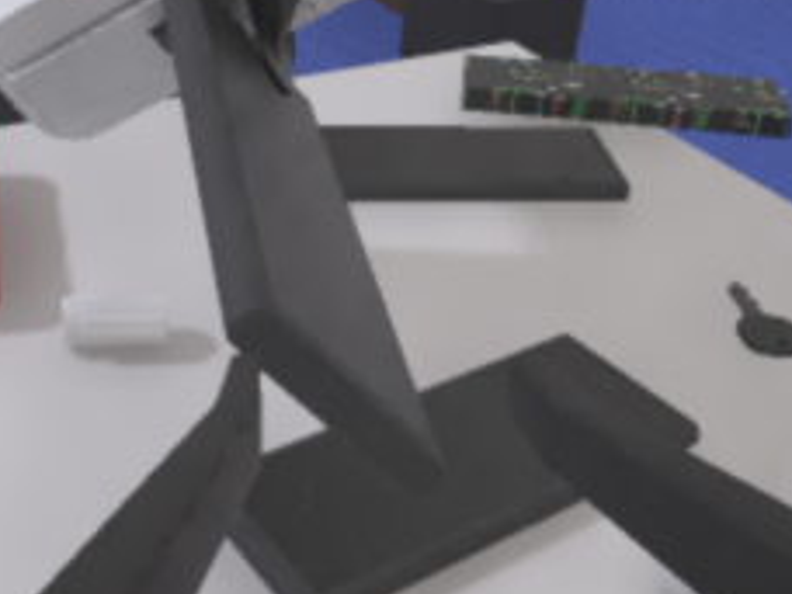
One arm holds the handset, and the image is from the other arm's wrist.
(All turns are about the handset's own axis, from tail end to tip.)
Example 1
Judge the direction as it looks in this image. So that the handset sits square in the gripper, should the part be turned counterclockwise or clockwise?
clockwise

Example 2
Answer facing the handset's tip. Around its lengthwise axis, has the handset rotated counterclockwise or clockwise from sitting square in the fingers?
counterclockwise

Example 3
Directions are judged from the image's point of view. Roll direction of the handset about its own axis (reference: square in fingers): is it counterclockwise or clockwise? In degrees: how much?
counterclockwise, 9.0°

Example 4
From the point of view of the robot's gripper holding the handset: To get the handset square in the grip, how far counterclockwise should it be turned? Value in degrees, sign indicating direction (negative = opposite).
9.0
